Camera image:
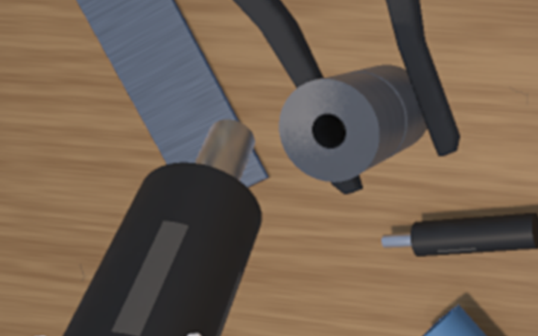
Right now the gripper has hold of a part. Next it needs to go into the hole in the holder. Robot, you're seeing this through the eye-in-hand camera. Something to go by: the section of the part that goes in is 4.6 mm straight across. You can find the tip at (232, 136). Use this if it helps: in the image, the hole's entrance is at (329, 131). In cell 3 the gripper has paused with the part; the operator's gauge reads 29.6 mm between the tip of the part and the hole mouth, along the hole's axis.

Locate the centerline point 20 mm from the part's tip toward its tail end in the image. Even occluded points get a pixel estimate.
(171, 276)
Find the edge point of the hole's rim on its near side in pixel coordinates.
(345, 125)
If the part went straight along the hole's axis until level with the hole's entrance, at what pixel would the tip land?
(335, 103)
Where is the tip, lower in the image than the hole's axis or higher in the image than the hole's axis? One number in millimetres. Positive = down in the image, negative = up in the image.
-3.1
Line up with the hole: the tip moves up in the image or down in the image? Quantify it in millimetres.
down, 3.1 mm
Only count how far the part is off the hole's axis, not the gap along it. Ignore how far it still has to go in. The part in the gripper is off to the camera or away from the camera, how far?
To the camera, 2.3 mm.
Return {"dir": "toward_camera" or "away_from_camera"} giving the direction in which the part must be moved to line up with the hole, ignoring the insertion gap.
{"dir": "away_from_camera"}
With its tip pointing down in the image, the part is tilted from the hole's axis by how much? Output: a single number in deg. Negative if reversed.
-30
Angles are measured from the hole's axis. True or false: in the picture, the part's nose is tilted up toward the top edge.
True
